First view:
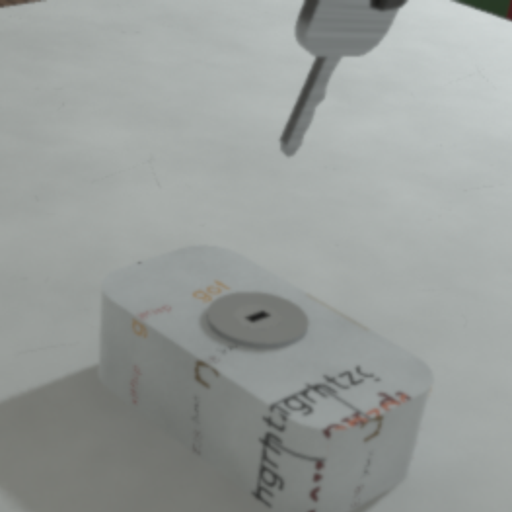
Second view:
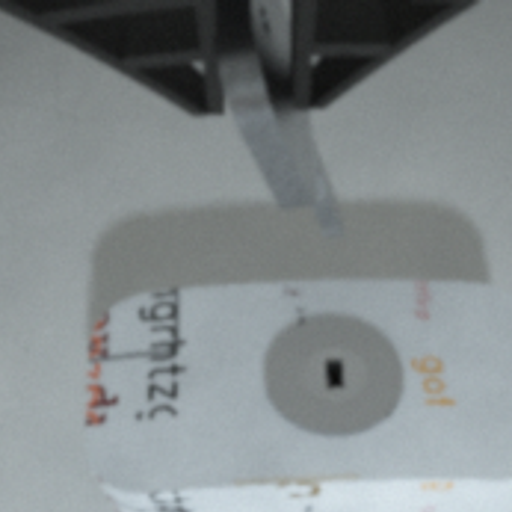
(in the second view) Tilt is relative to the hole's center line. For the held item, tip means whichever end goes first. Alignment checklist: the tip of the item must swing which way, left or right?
left

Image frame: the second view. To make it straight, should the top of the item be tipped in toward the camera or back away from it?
It should be tipped 10.7 degrees back away from the camera.

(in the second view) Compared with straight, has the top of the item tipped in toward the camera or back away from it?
It has tipped 10.7 degrees in toward the camera.

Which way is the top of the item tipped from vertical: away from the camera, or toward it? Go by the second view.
toward

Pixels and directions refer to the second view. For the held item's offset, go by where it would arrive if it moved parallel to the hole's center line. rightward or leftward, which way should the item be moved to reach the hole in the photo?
rightward
